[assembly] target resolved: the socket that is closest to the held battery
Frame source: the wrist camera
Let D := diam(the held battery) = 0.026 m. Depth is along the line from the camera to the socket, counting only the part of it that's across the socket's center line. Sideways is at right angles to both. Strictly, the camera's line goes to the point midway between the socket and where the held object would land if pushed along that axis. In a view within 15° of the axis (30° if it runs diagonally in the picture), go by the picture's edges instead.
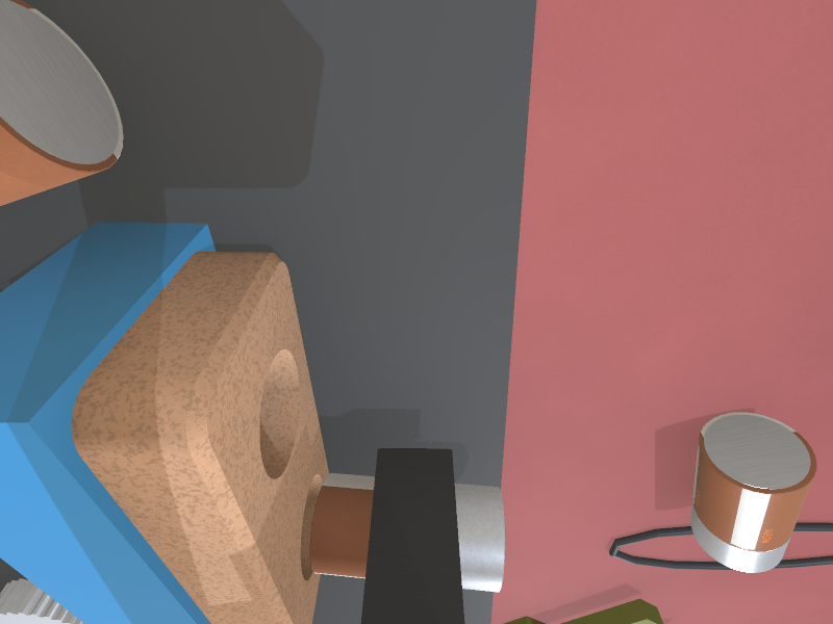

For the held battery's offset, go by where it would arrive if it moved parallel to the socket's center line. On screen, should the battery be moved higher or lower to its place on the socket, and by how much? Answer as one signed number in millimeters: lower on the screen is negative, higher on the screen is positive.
-1.1 mm

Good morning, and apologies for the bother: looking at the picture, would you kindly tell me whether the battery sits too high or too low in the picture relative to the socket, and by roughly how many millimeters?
Too high, by 1.1 mm

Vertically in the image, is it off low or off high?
High

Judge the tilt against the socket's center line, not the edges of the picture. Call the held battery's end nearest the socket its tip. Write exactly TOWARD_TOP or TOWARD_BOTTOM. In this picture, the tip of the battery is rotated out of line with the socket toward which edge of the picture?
TOWARD_TOP

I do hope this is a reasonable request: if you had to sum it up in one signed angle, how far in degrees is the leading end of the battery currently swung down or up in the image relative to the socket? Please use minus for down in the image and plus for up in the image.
+4.2°

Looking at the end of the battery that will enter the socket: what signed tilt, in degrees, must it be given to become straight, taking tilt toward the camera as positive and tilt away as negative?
2.8°

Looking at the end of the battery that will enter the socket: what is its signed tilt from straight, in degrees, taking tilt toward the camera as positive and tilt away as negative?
-2.8°
